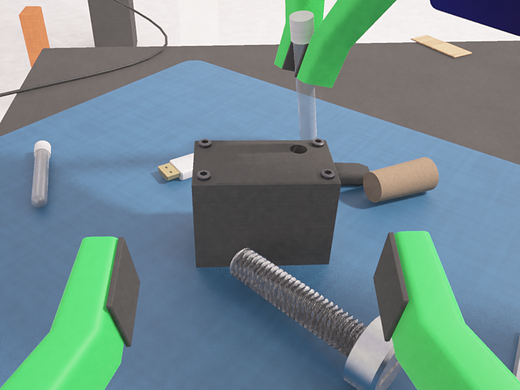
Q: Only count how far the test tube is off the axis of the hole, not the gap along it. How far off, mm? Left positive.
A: -4.6 mm
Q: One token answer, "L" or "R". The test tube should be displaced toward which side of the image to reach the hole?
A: L
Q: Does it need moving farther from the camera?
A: No.
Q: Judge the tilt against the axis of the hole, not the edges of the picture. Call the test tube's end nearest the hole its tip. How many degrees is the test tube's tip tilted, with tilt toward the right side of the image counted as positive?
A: 7°
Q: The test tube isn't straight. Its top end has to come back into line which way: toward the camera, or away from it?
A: away
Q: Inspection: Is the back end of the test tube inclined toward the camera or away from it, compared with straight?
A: The back end is inclined 9° toward the camera.
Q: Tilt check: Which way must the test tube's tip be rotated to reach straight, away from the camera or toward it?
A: The tip must be rotated 9° toward the camera.
